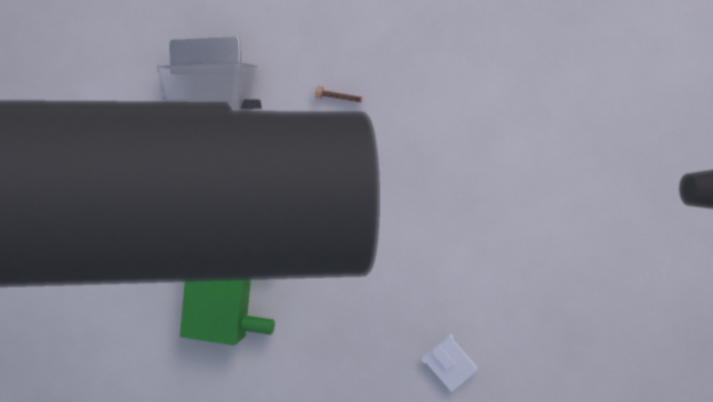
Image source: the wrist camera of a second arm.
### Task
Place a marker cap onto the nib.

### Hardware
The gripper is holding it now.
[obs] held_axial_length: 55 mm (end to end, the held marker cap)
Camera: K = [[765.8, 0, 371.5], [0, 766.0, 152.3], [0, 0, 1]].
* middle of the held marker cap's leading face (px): (366, 193)
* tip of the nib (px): (687, 189)
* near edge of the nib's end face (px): (697, 189)
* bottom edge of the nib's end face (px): (688, 205)
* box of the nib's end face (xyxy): [678, 173, 697, 205]
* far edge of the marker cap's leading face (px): (354, 193)
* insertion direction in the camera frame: [0.99, 0.00, 0.16]
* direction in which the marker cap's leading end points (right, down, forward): [0.99, 0.00, 0.16]
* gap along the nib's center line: 29.2 mm
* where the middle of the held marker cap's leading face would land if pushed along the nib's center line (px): (687, 189)
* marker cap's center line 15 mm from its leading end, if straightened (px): (181, 195)

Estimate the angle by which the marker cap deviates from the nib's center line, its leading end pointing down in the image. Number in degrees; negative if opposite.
0

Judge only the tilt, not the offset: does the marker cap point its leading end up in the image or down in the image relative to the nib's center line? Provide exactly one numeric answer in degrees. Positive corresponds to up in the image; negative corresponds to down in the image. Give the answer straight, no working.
0

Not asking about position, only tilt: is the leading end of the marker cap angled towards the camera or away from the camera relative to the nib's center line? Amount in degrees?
0°

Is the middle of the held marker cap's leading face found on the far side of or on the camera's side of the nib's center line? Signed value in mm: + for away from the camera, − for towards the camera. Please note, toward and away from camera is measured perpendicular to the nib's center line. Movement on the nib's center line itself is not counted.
0.0

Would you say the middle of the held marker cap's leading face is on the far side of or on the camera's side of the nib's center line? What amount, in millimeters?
0.0 mm
